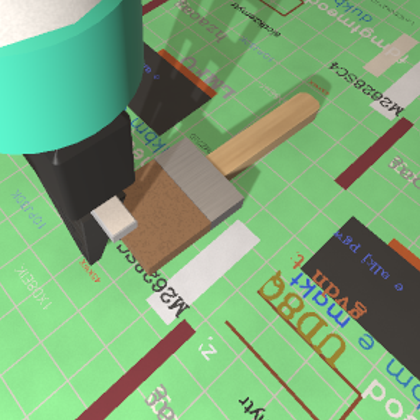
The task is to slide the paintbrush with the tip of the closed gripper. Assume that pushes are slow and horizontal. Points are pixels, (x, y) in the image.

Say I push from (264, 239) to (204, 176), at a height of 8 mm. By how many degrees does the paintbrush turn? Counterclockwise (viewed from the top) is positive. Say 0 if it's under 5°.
0
